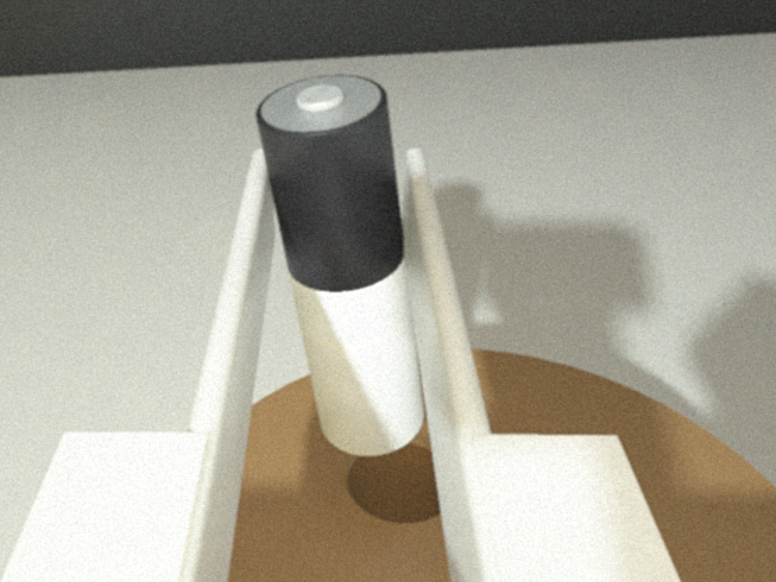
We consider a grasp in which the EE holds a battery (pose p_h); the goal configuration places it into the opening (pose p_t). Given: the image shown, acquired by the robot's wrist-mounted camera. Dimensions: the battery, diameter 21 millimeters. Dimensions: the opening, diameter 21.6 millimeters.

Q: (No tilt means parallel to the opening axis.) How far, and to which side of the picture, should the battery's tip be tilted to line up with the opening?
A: 6° to the left
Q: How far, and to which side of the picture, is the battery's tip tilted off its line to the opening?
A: 6° to the right
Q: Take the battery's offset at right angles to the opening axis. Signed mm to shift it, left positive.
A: -6 mm
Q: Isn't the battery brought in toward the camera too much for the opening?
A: No
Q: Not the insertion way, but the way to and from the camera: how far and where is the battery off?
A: 4 mm too far from the camera
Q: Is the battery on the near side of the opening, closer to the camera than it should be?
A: No
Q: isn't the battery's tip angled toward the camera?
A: no
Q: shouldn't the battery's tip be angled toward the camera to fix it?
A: yes
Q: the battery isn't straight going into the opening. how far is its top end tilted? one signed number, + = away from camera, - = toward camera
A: -7°
